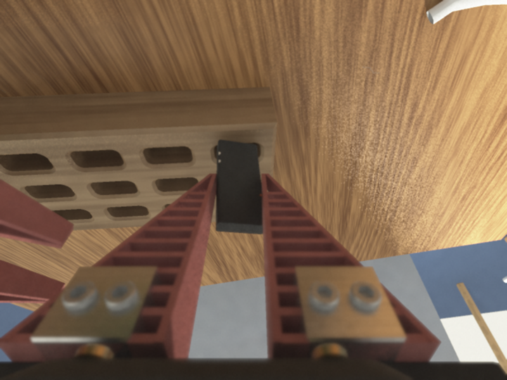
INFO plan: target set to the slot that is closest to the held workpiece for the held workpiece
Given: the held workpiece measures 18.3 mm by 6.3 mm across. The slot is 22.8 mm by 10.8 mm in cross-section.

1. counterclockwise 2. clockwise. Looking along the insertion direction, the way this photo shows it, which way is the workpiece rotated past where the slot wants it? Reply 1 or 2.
2
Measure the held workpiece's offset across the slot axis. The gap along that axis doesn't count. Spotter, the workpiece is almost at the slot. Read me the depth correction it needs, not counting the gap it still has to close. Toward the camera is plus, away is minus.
-5.3 mm
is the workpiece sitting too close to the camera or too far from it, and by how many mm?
too close to the camera, 5.3 mm
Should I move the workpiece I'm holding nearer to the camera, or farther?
I should move it farther.
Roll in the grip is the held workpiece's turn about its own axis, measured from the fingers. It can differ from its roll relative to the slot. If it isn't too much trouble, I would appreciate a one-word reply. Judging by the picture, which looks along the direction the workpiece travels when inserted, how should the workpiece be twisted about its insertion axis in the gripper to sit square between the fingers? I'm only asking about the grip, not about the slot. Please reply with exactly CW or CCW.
CCW
